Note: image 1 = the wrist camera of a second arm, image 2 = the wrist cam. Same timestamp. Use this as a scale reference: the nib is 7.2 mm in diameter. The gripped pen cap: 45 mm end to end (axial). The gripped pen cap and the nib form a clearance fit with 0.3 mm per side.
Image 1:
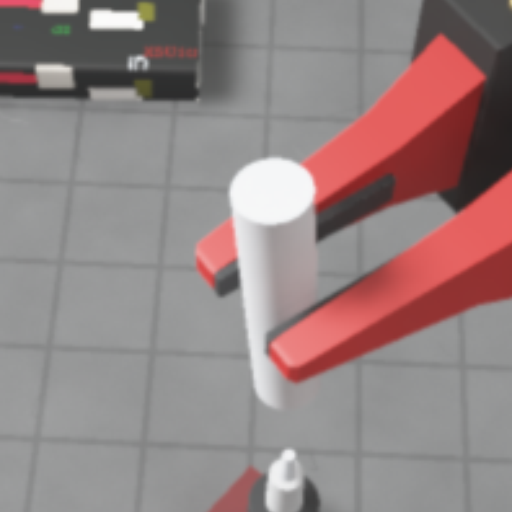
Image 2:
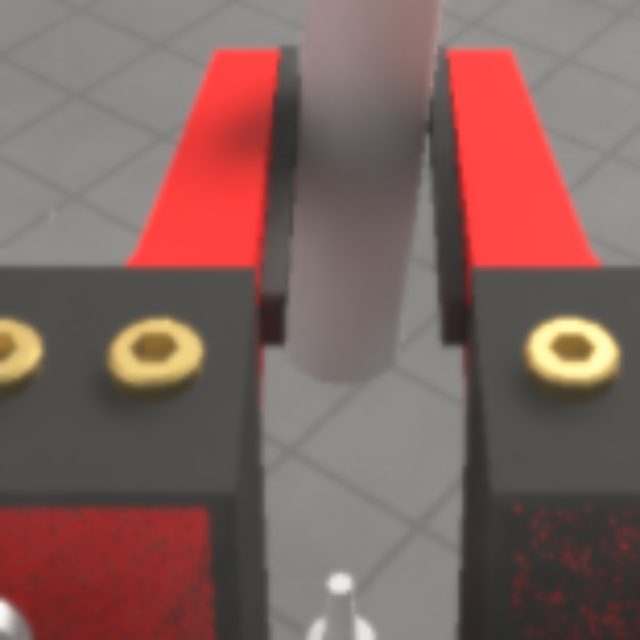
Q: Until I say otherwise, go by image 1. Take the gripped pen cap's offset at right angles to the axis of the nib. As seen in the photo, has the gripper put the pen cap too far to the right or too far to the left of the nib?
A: It has put it too far to the left.
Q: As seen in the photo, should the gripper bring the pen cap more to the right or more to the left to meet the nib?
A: It should bring it more to the right.
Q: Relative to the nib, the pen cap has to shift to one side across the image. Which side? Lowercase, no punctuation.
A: right
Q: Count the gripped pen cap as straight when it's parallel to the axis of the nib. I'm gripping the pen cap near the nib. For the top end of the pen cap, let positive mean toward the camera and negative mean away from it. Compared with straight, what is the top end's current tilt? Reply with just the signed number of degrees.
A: -2
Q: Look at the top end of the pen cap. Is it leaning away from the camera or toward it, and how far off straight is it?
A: Away from the camera, 2 degrees
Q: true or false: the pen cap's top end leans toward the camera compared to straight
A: false
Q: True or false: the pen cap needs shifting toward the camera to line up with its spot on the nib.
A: False
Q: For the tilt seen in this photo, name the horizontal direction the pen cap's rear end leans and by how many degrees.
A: Left, 5°
